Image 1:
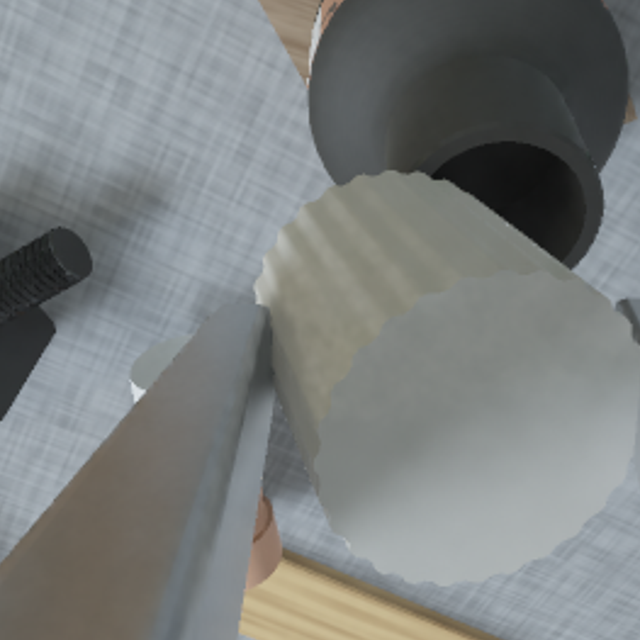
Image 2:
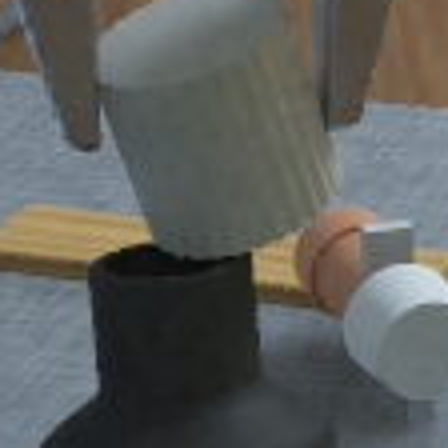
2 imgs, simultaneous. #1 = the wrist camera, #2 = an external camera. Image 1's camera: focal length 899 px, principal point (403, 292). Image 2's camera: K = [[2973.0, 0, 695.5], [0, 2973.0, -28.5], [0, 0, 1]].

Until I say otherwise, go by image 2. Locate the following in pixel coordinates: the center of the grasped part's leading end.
(246, 201)

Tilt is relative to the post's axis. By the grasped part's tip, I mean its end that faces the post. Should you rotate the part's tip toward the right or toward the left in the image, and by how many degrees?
Toward the left, 13°

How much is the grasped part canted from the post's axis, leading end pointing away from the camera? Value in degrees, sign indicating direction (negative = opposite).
15

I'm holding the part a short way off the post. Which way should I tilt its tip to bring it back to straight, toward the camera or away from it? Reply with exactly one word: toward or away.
toward

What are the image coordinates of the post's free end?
(169, 258)

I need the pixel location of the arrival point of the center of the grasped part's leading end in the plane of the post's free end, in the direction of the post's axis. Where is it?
(249, 236)

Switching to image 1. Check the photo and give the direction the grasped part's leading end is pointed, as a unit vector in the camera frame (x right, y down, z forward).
[-0.31, -0.38, 0.87]

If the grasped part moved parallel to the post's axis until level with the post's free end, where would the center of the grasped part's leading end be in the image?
(384, 272)

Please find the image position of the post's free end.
(498, 220)

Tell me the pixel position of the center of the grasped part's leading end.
(386, 301)

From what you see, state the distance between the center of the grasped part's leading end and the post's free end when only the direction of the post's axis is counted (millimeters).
5.6

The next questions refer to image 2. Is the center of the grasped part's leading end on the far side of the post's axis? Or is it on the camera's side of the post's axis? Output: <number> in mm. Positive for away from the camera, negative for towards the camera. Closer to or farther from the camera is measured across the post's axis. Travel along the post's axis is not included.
8.6

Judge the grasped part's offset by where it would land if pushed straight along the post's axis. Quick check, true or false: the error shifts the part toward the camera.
False

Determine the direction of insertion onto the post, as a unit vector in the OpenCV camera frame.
[0.06, 0.98, 0.18]

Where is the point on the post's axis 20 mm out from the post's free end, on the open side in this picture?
(157, 130)

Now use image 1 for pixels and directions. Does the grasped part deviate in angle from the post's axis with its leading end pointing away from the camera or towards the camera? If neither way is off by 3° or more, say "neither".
away

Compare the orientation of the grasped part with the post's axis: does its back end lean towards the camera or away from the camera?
towards
